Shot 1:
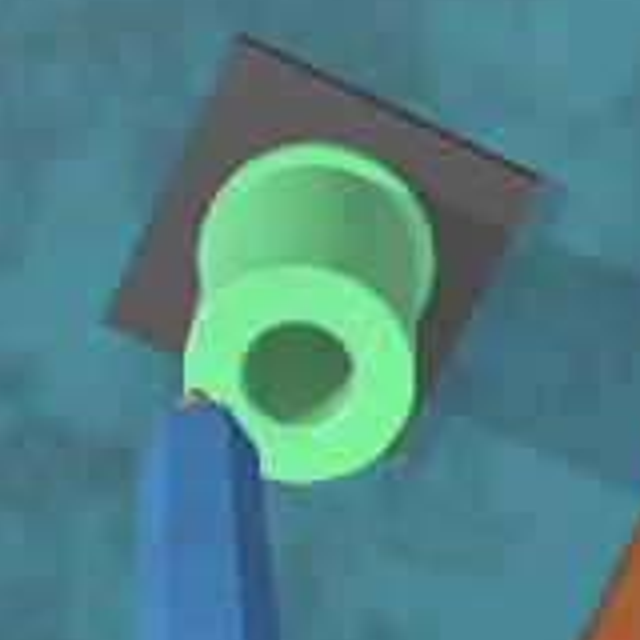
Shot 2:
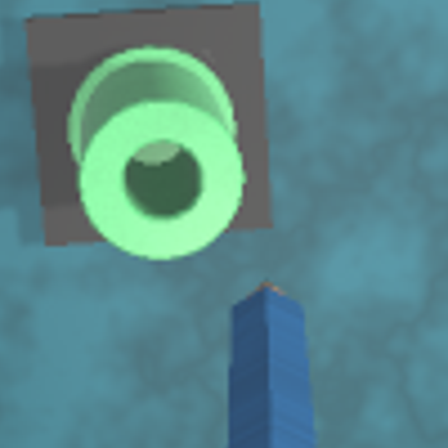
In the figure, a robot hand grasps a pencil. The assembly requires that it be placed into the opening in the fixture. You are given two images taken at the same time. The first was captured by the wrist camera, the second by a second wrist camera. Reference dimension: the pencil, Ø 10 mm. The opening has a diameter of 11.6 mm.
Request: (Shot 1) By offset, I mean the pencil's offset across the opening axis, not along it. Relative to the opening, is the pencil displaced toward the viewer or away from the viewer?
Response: Toward the viewer
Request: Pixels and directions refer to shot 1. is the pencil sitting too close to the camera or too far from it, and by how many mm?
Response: too close to the camera, 9.7 mm
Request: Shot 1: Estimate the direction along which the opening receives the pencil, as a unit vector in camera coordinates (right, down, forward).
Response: [0.09, -0.27, 0.96]
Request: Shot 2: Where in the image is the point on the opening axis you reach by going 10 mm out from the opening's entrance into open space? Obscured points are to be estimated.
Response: (164, 197)
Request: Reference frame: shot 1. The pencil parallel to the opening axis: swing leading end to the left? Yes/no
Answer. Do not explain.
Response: no
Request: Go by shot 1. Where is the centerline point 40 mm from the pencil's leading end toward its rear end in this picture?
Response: (205, 600)
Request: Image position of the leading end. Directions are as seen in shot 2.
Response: (266, 284)
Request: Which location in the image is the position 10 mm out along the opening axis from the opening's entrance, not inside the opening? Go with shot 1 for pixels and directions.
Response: (294, 414)
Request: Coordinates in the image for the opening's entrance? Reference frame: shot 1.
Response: (299, 377)
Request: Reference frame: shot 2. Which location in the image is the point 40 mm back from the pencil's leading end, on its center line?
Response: (270, 422)
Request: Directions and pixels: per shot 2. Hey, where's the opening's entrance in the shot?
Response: (161, 181)
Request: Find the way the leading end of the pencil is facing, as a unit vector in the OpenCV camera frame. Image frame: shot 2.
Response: [-0.02, -0.27, 0.96]
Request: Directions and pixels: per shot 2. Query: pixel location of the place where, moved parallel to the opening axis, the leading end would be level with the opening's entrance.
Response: (242, 219)
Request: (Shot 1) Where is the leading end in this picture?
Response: (195, 392)
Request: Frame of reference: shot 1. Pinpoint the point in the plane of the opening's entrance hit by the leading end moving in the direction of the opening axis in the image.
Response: (226, 273)
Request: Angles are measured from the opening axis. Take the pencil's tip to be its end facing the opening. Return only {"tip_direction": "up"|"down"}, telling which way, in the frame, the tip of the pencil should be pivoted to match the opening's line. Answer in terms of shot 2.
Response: {"tip_direction": "down"}
